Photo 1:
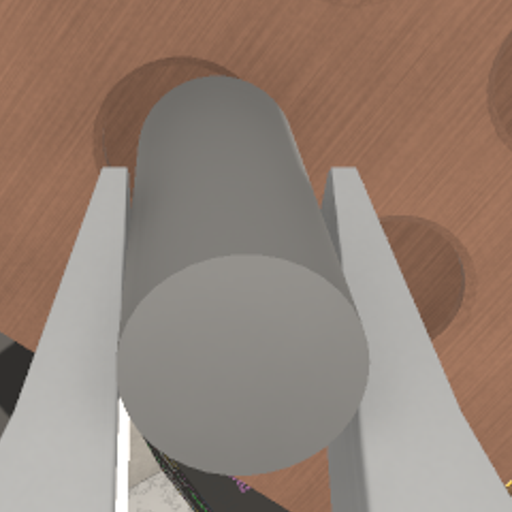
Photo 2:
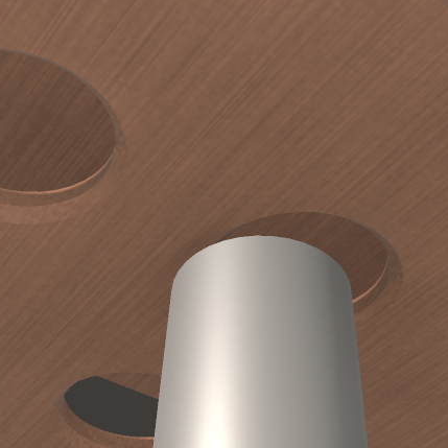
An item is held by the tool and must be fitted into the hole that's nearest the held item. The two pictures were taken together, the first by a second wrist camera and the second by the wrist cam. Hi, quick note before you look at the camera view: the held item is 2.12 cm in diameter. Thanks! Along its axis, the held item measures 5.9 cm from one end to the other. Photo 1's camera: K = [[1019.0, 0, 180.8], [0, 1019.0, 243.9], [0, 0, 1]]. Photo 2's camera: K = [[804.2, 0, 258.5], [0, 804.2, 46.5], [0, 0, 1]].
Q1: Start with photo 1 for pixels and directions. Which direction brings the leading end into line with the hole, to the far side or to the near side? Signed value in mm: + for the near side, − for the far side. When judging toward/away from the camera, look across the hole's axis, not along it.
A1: 1

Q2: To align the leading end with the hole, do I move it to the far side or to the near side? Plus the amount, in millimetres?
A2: Near side, 1 mm

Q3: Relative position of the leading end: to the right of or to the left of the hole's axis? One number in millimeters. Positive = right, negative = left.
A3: 5

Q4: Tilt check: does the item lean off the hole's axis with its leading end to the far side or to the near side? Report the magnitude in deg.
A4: Near side, 1°

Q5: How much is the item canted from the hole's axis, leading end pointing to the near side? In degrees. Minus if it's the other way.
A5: 1

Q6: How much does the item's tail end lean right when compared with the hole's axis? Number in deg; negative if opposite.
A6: 0

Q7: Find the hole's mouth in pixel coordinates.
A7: (181, 145)

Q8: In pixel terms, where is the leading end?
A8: (215, 152)

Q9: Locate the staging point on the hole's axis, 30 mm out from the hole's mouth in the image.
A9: (181, 222)

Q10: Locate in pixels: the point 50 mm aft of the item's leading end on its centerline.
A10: (236, 322)

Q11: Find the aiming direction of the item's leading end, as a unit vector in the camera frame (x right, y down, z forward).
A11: [-0.01, -0.39, 0.92]

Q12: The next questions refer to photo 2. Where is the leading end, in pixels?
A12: (261, 297)

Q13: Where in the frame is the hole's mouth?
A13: (300, 282)

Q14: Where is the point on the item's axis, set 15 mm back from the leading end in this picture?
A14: (260, 418)

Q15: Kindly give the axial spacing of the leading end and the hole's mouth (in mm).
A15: 2 mm

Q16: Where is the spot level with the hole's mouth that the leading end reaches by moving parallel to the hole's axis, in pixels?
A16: (261, 280)

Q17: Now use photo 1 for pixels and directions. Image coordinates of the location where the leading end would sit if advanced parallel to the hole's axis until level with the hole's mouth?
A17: (215, 147)

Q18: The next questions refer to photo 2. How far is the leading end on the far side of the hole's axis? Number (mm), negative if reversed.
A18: 0
